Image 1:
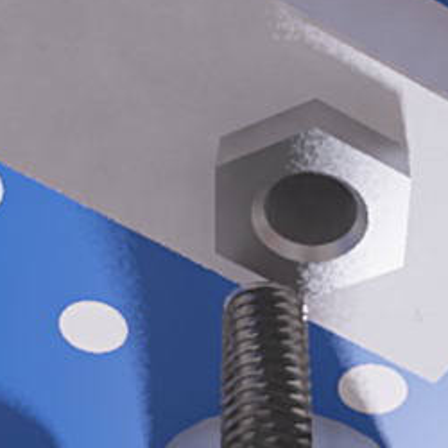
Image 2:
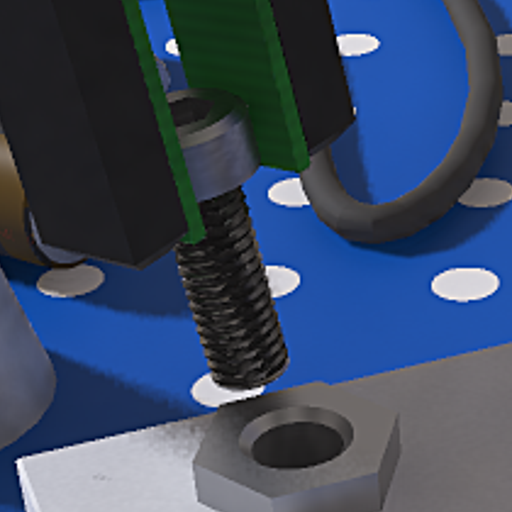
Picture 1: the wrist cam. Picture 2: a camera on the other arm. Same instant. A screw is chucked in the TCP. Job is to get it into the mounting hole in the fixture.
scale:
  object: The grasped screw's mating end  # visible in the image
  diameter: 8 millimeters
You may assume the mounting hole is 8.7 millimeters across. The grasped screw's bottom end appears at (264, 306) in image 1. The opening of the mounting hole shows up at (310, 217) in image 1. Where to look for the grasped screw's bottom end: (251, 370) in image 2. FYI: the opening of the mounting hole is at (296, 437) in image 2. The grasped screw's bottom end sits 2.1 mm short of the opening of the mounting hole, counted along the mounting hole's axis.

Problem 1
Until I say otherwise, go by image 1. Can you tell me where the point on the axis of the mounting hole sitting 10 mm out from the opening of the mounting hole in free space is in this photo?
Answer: (306, 296)

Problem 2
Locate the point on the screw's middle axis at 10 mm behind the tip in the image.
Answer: (265, 401)

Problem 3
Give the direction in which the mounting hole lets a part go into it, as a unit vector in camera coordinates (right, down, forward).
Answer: [0.09, -0.46, 0.88]

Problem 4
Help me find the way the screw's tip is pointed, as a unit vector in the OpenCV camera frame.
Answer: [0.01, -0.56, 0.83]

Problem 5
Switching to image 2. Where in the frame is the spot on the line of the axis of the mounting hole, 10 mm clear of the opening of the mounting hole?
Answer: (286, 345)

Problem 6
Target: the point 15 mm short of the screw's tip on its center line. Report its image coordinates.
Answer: (211, 233)

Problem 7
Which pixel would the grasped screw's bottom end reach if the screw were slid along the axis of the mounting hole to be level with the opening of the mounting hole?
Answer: (253, 389)

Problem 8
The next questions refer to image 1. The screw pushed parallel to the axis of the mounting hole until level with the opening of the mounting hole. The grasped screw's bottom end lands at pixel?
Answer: (266, 290)

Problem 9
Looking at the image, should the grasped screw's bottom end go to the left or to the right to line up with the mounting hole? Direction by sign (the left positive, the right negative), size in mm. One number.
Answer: -4

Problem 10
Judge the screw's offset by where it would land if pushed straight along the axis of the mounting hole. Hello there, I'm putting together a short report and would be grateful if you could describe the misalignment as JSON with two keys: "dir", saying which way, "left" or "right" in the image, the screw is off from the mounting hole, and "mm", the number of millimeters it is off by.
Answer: {"dir": "left", "mm": 4}

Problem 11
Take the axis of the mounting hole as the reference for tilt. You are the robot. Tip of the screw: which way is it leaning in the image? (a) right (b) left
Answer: b

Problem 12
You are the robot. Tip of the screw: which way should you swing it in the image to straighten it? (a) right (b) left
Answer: a

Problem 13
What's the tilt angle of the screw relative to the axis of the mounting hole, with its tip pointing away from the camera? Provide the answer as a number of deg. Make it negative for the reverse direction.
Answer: -6.6

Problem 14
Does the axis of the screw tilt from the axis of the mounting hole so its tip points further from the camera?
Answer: No

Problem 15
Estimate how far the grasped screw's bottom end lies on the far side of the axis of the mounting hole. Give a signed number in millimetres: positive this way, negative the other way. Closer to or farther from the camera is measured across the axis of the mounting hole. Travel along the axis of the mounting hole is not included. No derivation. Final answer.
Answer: +9

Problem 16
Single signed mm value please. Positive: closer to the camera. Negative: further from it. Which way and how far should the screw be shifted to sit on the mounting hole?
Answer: 9

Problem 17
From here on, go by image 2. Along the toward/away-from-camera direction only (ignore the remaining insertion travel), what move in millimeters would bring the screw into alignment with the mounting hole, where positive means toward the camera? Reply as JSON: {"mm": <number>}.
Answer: {"mm": 9}

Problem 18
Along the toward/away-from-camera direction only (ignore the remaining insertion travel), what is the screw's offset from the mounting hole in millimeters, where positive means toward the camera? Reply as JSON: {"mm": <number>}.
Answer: {"mm": -9}

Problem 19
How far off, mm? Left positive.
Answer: 3 mm
